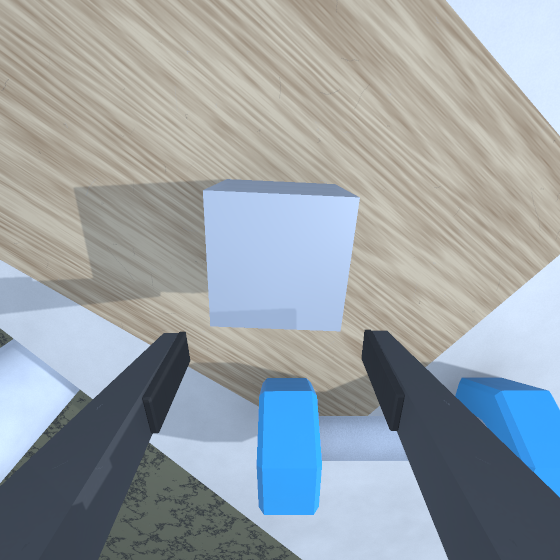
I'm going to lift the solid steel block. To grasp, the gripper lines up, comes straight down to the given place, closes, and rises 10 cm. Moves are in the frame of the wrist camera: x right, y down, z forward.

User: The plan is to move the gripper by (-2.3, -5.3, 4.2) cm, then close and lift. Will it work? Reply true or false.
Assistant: false
